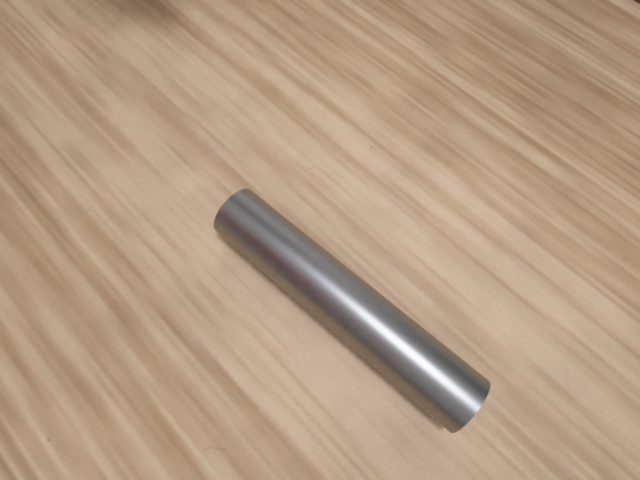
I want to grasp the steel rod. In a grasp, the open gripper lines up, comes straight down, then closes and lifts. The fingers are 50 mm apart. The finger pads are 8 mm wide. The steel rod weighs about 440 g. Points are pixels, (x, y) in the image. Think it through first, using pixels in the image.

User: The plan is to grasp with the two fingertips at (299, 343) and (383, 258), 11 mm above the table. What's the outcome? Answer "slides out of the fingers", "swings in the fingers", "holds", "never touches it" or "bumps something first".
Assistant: Way in: clear.
The fingers overlap it by 13 mm from their tips.
Width at the pads: 24 mm
Once gripped, the pads press on it about 5° from head-on.
Weight: about 440 g
Center of mass: (341, 299), 0 mm horizontally from the middle of where it's gripped
The pads can hold that.
Answer: holds
